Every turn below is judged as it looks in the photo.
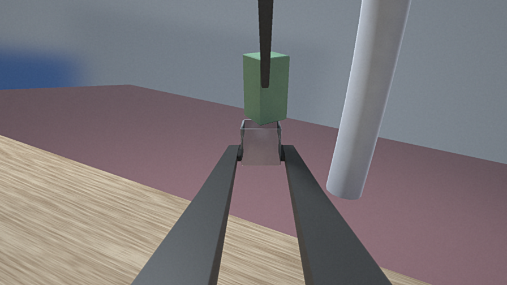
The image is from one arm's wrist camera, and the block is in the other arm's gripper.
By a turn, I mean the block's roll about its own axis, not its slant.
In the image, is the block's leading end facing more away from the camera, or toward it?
away

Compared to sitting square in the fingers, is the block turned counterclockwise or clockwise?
counterclockwise
